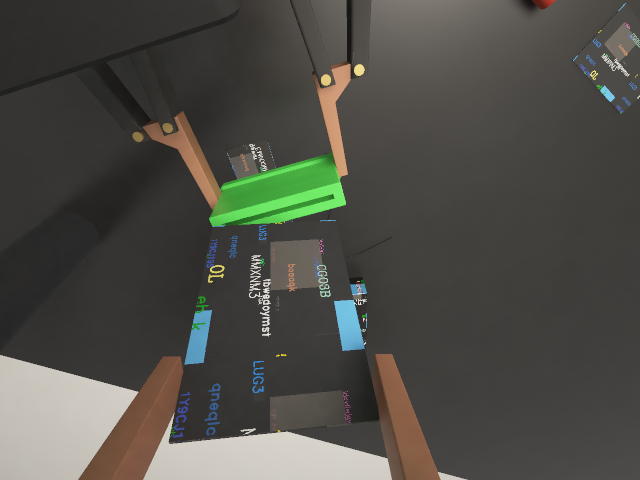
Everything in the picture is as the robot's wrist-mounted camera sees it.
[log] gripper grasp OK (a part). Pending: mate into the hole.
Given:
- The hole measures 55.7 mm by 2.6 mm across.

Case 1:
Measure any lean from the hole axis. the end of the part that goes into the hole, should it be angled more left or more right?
right

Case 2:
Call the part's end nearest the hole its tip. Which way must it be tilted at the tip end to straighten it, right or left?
right

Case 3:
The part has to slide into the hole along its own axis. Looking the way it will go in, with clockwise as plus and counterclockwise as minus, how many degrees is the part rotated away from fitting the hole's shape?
+15.2°

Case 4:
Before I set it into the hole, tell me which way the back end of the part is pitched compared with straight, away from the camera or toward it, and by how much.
Away from the camera by 10.1°

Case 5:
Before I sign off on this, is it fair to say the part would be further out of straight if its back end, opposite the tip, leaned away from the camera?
Yes
